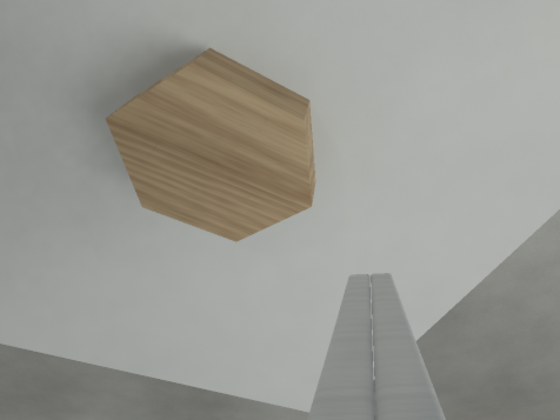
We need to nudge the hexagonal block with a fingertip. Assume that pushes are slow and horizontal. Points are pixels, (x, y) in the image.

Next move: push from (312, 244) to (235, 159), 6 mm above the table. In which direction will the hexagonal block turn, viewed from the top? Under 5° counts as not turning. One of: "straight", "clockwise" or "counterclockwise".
straight
